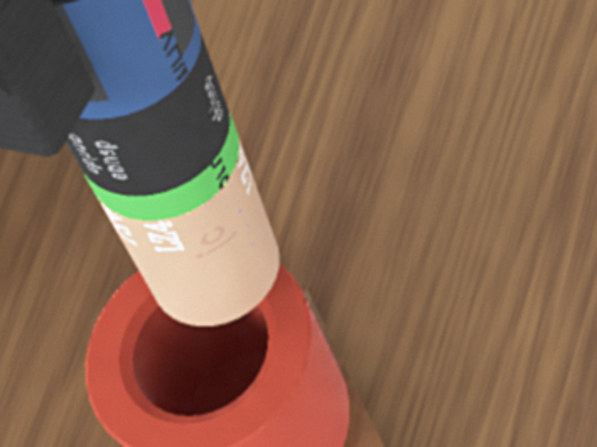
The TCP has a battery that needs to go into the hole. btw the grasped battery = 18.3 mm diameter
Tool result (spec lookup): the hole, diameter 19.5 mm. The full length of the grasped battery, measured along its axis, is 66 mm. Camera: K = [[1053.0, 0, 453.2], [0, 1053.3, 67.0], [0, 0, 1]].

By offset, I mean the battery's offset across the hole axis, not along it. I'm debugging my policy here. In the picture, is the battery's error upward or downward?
Upward
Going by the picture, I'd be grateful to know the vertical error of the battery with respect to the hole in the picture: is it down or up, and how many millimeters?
Up, 9.6 mm
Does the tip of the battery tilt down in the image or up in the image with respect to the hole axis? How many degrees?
4 degrees down
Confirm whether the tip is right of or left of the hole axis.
Right
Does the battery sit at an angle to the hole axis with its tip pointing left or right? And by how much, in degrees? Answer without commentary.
2 degrees left
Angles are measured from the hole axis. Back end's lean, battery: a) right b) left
a
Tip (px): (216, 267)
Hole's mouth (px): (197, 343)
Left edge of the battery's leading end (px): (153, 269)
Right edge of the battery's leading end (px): (279, 266)
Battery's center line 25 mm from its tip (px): (171, 169)
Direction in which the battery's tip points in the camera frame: [0.05, 0.64, 0.77]
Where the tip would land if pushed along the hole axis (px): (223, 279)
